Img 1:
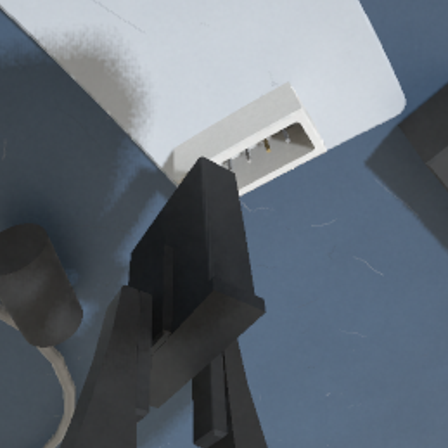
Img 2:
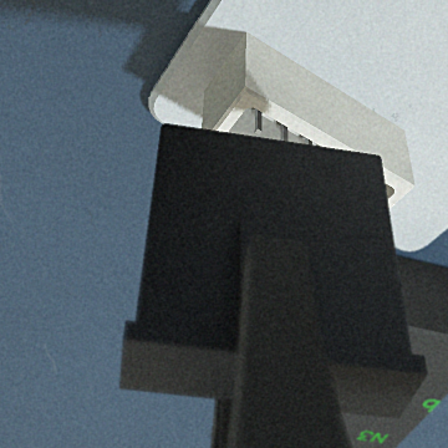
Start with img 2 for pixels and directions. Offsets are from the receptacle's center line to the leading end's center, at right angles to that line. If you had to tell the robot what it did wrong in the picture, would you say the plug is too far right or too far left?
I'd say it's too far left.
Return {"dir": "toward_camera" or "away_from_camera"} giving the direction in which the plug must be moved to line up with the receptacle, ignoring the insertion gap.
{"dir": "away_from_camera"}
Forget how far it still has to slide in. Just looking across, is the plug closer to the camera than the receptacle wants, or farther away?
closer
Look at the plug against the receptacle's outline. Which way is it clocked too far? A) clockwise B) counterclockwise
B
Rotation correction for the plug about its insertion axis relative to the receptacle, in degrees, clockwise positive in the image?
+24
